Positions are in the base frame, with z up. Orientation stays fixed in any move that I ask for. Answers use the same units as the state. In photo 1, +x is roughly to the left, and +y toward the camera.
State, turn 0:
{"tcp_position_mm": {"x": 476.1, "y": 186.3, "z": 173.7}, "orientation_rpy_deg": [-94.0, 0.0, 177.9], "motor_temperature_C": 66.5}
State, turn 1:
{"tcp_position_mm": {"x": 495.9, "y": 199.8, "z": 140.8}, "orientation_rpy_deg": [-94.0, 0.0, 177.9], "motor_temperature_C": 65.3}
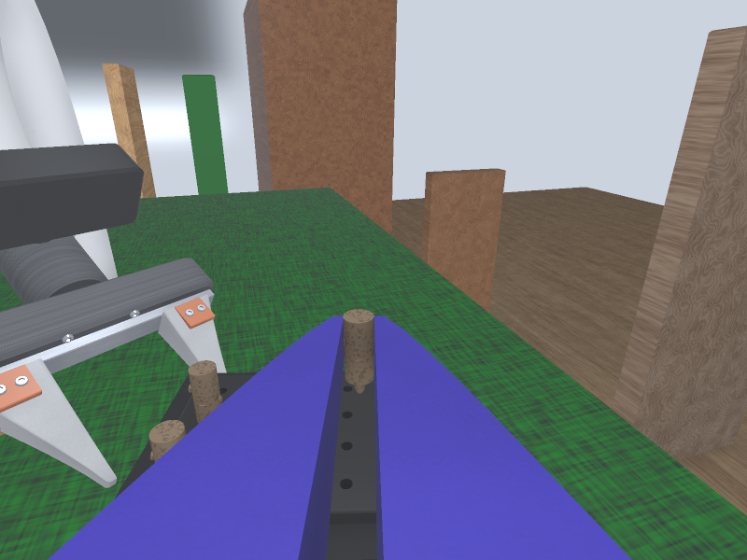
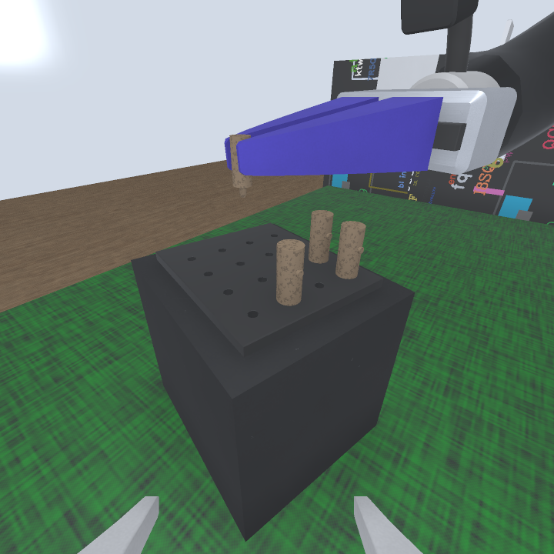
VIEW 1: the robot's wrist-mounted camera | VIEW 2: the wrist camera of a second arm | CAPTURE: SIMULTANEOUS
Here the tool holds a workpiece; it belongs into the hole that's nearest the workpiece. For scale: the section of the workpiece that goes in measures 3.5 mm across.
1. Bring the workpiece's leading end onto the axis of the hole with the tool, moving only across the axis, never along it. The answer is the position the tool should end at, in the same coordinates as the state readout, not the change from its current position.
{"x": 500.5, "y": 199.8, "z": 140.8}
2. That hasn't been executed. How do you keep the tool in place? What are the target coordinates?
{"x": 495.9, "y": 199.8, "z": 140.8}
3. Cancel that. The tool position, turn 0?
{"x": 476.1, "y": 186.3, "z": 173.7}
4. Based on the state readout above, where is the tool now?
{"x": 495.9, "y": 199.8, "z": 140.8}
